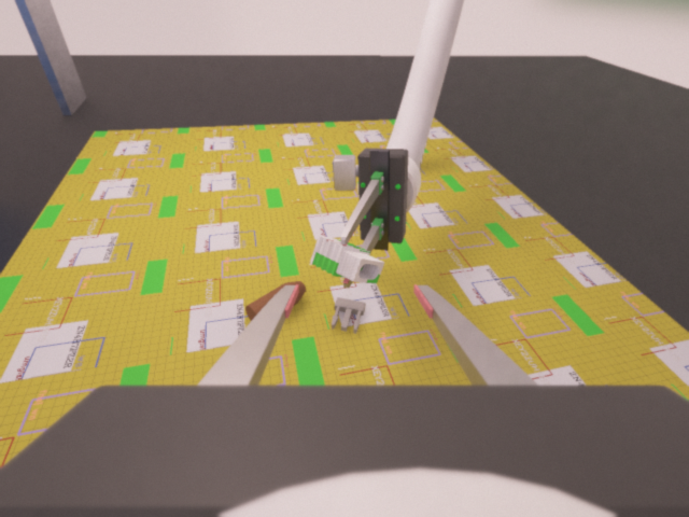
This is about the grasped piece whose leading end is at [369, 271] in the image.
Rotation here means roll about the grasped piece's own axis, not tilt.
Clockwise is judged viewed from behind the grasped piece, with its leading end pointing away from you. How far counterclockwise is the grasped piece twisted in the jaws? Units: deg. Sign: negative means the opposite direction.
+29

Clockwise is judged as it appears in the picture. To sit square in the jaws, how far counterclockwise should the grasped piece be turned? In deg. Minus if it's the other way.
+29

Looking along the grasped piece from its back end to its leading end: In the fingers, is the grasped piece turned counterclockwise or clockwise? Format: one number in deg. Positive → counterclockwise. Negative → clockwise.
+29
